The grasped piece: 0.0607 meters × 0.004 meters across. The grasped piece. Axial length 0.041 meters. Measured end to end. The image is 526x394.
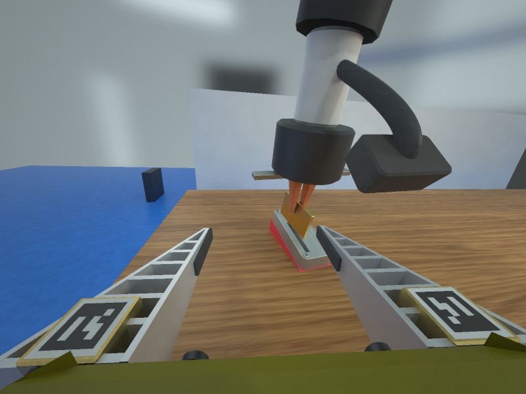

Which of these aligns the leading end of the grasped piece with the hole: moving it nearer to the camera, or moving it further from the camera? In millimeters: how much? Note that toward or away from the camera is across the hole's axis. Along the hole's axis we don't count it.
Can't tell exactly from this view: somewhere between 11 mm nearer and 1 mm nearer. A closer look or another angle would help.

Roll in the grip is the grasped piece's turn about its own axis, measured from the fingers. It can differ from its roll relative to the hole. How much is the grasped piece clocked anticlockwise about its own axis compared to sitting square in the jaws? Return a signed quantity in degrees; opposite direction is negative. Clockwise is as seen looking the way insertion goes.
8

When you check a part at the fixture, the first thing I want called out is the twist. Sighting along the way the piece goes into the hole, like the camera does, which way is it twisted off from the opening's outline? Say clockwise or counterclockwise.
counterclockwise

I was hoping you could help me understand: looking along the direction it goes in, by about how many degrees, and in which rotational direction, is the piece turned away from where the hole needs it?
9° counterclockwise

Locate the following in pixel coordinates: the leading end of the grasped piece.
(291, 224)

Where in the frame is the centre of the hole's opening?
(297, 235)

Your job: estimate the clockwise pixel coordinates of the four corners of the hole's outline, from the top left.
(286, 222), (289, 221), (309, 251), (305, 252)

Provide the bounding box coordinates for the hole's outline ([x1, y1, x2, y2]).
[286, 221, 309, 252]

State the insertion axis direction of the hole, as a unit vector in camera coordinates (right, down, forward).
[-0.11, 0.85, 0.51]

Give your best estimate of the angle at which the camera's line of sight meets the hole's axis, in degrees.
50

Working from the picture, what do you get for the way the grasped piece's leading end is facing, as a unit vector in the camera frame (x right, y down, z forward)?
[-0.15, 0.83, 0.54]

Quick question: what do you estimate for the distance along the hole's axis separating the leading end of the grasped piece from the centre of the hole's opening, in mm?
10

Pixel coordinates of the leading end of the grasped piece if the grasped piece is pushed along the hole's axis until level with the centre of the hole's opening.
(290, 230)
